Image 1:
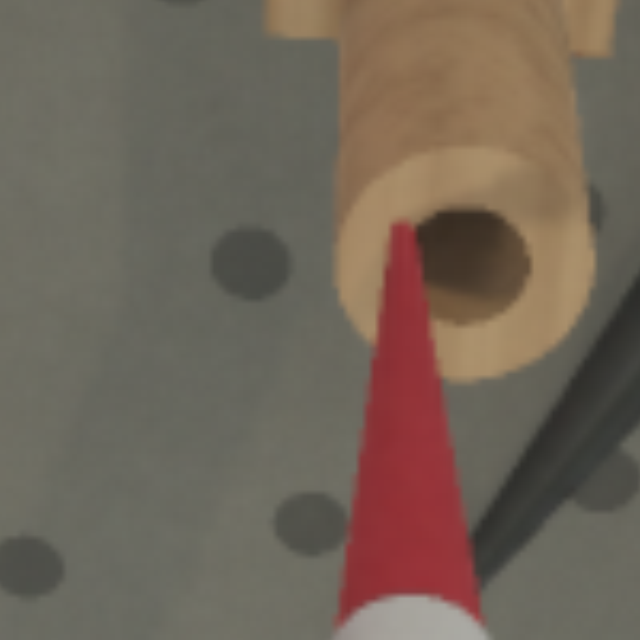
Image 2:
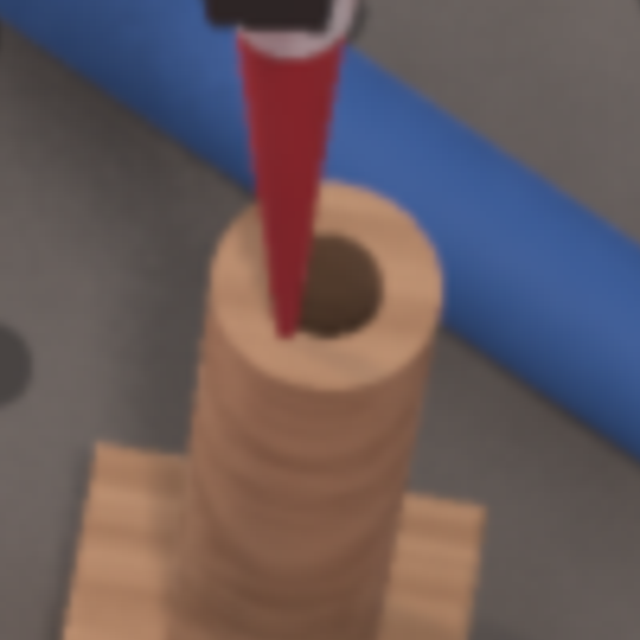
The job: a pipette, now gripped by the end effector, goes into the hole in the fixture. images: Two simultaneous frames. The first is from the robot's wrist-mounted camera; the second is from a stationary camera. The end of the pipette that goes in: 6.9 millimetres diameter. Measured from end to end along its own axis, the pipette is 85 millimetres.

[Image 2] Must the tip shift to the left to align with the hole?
no
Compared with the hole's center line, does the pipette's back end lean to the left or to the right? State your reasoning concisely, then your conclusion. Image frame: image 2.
Tip at [285, 330]
30 mm back along its center line: [289, 116]
If it were straight, that would be at [317, 119]
The difference has a component of 28.5 px to the left
At about 16.42 px/mm, that's 28.5 / 16.42 = 1.7 mm
Its back end leans asin(1.7 / 30) = 3° that way, so its tip points to the right
So: left
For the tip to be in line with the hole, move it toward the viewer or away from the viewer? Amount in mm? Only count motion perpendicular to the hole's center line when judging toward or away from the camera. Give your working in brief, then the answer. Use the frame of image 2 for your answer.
Image 2: tip at [285, 330], hole at [326, 285]
Image 1: tip at [402, 230], hole at [464, 266]
Let g be the gap along the axis, d the offset away from image 2's camera, and s the offset to the right in image 2
s ≈ -2.1 mm
In image 2 it looks -3.3 mm out along the axis: 0.44 g + 0.9 d = -3.3
In image 1 it looks -3.4 mm across the axis (right is positive): 0.99 d - 0.12 s = -3.4
Solving: g = 0.0 mm, d = -3.7 mm
So: 3.7 mm away
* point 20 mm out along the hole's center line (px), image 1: [473, 456]
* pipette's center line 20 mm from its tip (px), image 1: [405, 399]
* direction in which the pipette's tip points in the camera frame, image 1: [0.00, -0.62, 0.79]
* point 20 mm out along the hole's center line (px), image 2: [348, 146]
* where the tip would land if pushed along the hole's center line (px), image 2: [285, 331]
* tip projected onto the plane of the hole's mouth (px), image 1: [402, 229]
